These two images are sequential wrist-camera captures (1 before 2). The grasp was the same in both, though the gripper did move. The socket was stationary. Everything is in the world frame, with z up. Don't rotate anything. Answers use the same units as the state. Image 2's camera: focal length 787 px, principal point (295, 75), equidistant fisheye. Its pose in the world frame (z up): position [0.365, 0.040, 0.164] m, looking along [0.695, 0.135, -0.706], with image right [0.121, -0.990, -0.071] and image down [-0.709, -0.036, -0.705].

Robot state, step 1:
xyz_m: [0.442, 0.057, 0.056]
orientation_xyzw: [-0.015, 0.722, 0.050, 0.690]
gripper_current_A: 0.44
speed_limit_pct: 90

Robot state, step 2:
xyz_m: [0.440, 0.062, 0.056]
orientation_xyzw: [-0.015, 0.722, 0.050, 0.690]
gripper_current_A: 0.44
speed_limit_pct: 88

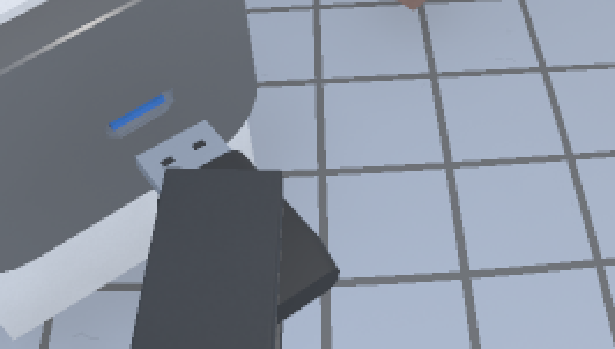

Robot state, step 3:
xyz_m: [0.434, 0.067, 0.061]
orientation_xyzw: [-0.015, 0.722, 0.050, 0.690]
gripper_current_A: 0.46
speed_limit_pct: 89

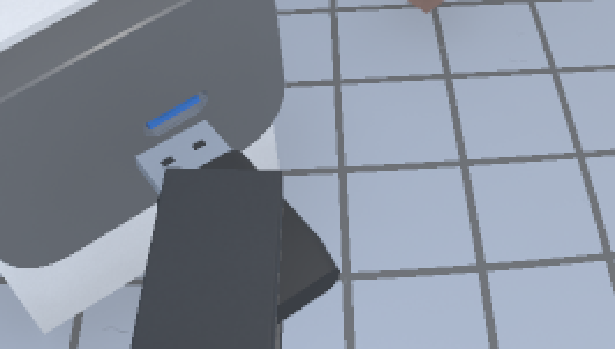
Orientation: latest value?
[-0.015, 0.722, 0.050, 0.690]

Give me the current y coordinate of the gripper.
0.067

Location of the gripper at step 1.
[0.442, 0.057, 0.056]
